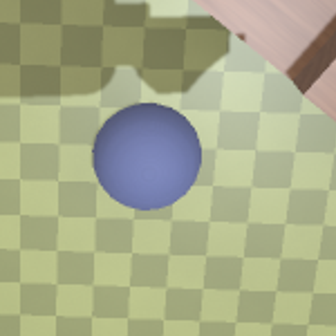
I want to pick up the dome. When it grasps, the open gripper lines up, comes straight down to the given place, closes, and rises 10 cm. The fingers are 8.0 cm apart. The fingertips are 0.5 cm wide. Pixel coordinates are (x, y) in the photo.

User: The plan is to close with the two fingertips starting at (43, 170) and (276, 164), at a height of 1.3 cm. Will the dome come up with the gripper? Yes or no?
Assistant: No
